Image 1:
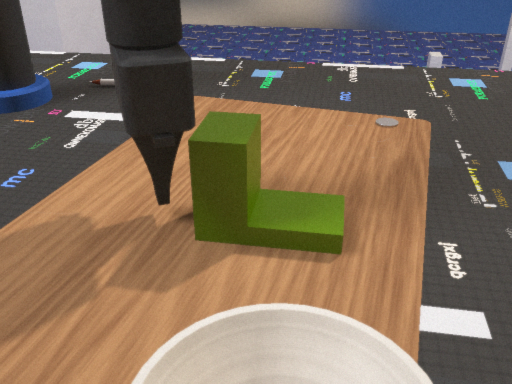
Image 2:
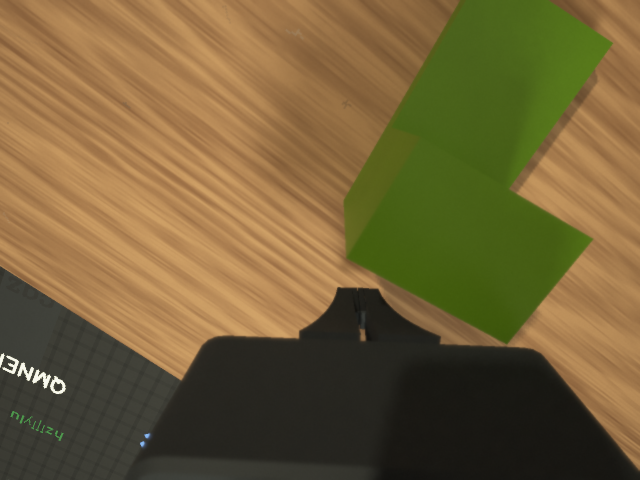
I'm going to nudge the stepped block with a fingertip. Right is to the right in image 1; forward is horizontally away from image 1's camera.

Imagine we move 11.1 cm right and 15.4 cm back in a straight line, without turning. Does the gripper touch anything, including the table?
Yes.
